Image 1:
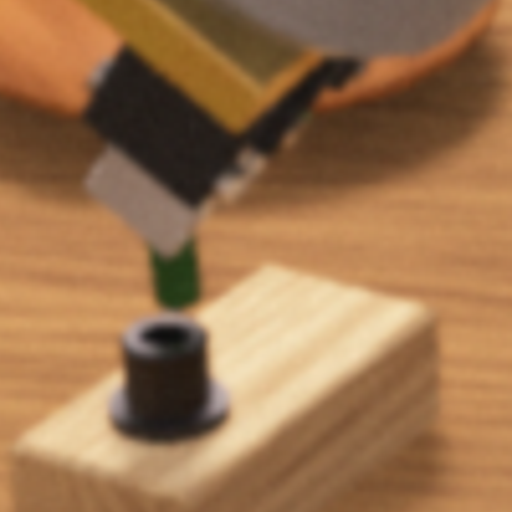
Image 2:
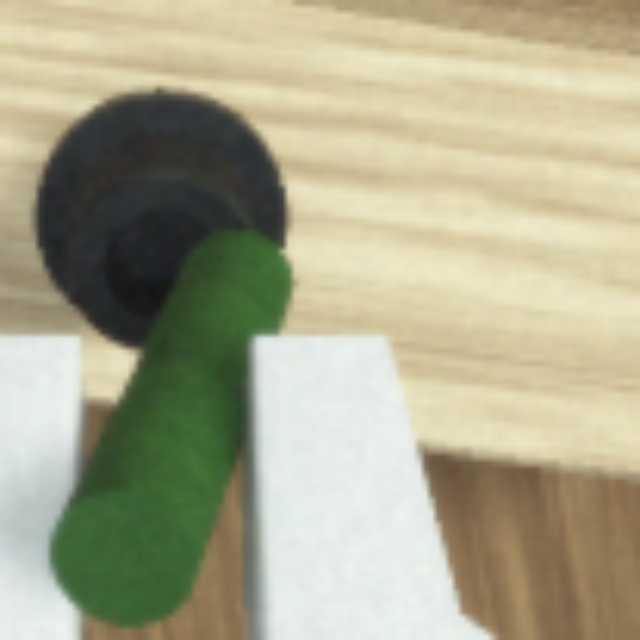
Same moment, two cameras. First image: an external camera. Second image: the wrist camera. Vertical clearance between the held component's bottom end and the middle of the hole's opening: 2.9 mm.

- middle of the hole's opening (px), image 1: (164, 334)
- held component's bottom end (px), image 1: (178, 297)
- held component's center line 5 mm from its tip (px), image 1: (174, 262)
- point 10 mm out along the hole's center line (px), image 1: (160, 256)
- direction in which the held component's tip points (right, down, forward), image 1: [0.04, 0.86, 0.51]
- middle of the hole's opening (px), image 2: (162, 266)
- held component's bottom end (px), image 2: (238, 282)
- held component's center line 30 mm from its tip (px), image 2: (129, 545)
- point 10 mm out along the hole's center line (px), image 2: (163, 328)
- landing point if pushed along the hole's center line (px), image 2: (236, 264)
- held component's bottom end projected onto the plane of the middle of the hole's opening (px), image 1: (180, 319)
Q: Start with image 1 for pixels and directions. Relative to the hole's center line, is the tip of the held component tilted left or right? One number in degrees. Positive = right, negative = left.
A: 3
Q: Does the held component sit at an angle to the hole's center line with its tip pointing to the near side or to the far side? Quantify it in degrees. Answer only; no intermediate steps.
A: far side, 10°
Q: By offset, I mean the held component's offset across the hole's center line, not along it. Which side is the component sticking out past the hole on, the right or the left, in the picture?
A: right
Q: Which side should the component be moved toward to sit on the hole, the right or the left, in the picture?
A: left
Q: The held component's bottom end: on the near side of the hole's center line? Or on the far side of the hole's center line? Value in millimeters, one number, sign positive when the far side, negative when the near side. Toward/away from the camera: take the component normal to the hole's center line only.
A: 3.4
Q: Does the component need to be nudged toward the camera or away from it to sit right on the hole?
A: Toward it
